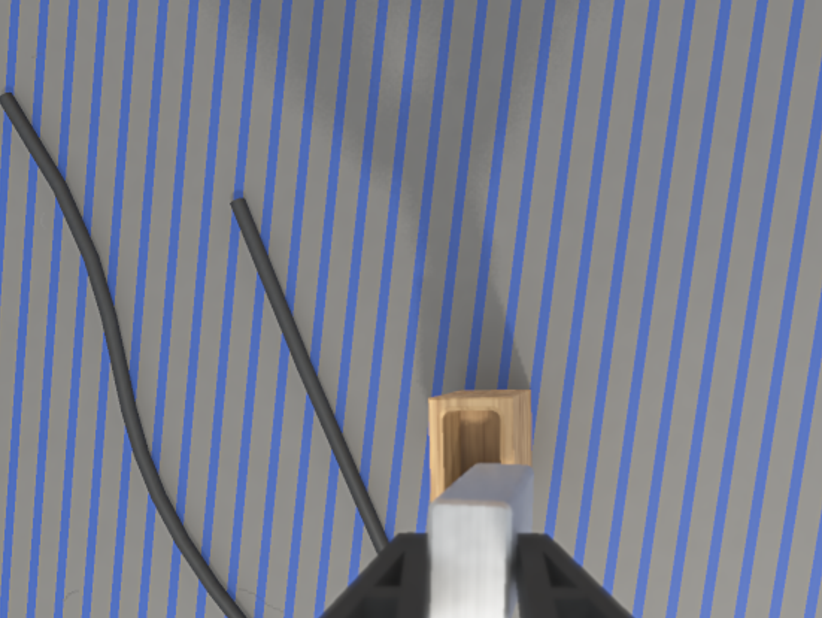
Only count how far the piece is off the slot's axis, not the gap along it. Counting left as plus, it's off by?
-10.4 mm

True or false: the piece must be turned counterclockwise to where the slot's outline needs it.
True

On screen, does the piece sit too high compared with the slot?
No

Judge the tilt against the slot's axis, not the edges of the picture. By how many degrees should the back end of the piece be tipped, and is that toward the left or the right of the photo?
1.7°, toward the left.
